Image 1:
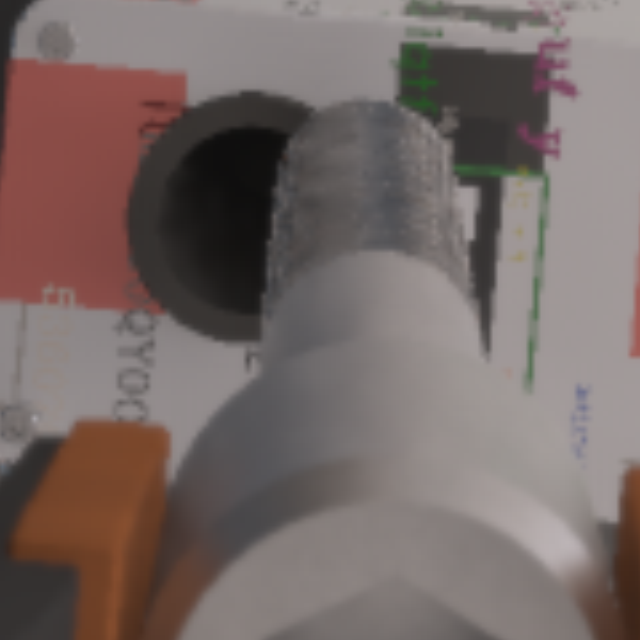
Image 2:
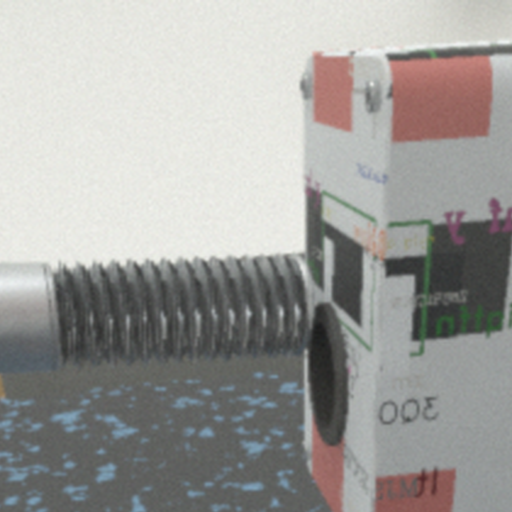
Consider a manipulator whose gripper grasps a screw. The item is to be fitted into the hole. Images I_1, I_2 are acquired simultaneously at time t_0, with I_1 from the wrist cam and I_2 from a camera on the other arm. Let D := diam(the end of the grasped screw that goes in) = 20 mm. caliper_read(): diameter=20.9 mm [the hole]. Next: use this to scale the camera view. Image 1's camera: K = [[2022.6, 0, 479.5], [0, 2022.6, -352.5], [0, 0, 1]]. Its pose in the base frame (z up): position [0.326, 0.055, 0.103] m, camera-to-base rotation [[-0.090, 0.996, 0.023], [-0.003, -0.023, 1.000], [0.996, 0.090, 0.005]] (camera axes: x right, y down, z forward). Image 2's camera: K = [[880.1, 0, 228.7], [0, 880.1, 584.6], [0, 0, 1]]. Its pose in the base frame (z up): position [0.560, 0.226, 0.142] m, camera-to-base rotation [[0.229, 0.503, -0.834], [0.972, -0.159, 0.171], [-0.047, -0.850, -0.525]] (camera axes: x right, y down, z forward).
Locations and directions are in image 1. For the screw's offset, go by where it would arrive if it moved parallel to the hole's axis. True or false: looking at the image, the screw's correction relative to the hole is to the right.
False
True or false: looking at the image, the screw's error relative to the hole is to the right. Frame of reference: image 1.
True
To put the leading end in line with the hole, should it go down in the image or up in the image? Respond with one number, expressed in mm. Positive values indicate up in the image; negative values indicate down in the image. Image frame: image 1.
-5
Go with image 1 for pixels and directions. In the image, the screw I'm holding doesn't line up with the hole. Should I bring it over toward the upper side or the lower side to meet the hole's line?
lower
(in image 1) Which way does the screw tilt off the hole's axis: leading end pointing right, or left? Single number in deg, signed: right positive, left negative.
-3
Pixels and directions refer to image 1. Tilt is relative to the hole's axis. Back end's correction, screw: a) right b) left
b
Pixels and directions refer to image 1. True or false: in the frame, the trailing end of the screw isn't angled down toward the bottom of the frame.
False
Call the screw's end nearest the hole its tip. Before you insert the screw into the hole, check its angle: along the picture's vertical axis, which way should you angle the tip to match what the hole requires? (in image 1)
Down
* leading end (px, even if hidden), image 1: (365, 181)
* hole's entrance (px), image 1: (250, 220)
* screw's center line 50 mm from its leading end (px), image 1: (371, 365)
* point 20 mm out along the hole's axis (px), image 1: (230, 264)
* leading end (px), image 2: (299, 305)
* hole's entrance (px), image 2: (322, 375)
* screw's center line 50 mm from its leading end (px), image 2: (42, 317)
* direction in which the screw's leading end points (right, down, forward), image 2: [0.97, -0.12, 0.23]
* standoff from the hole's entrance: 3 mm
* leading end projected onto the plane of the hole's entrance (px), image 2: (315, 304)
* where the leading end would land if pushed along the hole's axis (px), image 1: (366, 175)
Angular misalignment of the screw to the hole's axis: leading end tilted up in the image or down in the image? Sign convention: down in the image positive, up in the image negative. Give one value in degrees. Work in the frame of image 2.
2
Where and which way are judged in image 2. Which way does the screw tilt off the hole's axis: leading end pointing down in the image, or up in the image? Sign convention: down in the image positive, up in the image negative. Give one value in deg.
2
